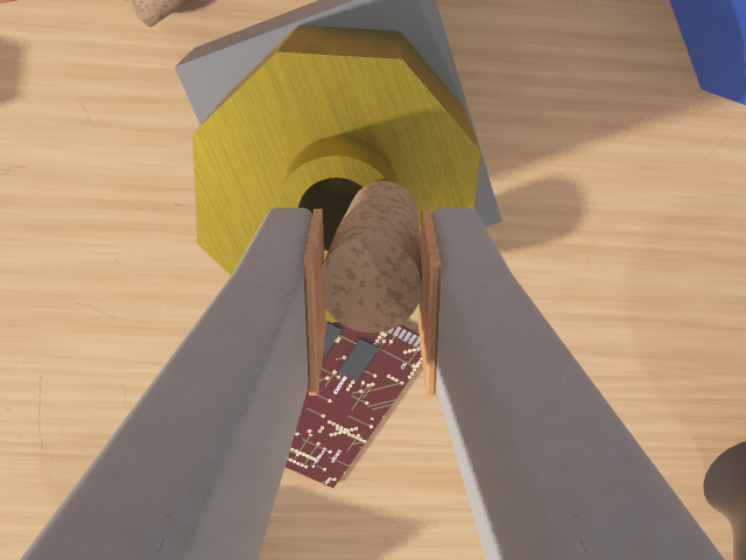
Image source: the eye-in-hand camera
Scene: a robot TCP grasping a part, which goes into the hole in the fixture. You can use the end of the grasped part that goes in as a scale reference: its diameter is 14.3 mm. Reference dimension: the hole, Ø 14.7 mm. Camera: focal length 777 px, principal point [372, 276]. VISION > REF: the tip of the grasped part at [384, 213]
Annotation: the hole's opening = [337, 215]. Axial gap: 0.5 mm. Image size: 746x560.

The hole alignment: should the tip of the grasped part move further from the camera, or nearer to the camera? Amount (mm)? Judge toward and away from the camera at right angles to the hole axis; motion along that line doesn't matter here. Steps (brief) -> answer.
Tip at [384, 213], hole at [337, 215]
Gap along the axis ≈ 0.5 mm
Pushed straight in, it lands at [384, 212]
Its miss has a component of 8.1 px nearer to the camera
Scale that way ≈ 5.1 px/mm
Offset = 8.1 / 5.1 = 1.6 mm
=> Further, 1.6 mm
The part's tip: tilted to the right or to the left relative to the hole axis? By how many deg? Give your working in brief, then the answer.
Tip at [384, 213]
30 mm back along its center line: [370, 280]
If it were straight, that would be at [382, 284]
The difference has a component of 11.9 px to the left
At about 6.75 px/mm, that's 11.9 / 6.75 = 1.8 mm
Its back end leans asin(1.8 / 30) = 3° that way, so its tip points to the right
=> Right, 3°
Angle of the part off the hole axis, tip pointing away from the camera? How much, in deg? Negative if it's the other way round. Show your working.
If it were straight, the part would be seen about 21° from end-on
It's seen about 20° from end-on
Its back end leans 21 - 20 = 1° nearer to the camera, so its tip points further from the camera
=> 1
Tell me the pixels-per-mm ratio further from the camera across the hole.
5.1
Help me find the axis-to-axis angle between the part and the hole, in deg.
3°
